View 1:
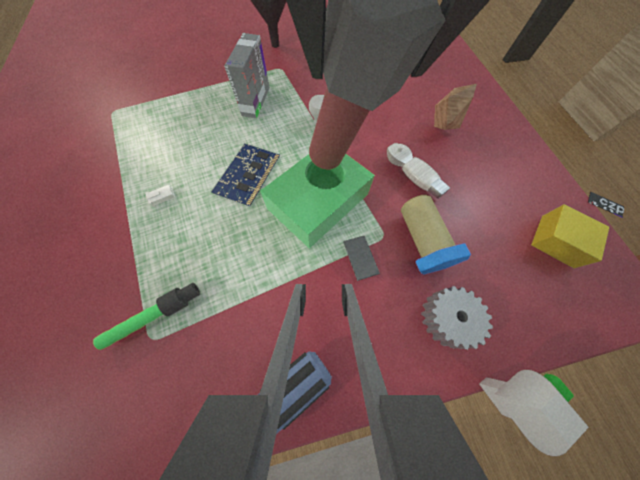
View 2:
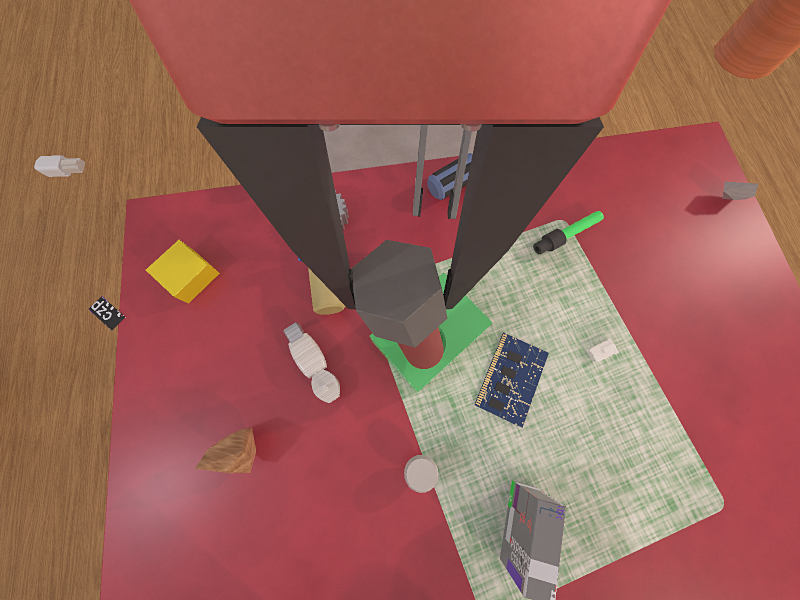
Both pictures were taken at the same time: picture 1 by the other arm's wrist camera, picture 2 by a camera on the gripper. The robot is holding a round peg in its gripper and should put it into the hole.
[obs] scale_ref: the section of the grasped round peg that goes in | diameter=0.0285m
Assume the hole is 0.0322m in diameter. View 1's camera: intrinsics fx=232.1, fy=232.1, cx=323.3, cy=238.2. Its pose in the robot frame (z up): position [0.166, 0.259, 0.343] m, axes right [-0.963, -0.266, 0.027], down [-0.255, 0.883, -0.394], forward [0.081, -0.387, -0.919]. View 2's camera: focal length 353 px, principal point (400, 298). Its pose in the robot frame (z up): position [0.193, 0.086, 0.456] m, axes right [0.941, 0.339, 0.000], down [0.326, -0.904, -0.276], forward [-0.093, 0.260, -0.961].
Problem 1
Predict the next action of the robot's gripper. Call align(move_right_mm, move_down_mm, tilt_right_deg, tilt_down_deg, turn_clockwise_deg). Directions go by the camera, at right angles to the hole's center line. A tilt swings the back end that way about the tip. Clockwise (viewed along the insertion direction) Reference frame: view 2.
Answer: align(0.4, -8.0, 11, 10, 0)
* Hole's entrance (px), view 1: (325, 172)
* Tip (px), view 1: (325, 153)
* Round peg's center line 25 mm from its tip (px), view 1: (334, 133)
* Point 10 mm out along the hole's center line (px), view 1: (326, 164)
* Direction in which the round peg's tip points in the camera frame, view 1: [-0.23, 0.22, 0.95]
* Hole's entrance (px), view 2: (423, 342)
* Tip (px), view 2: (424, 350)
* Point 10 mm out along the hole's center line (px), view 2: (424, 340)
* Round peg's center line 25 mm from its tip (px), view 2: (419, 338)
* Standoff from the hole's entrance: 13.8 mm
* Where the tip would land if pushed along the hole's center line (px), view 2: (422, 352)
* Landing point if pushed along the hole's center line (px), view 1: (325, 165)
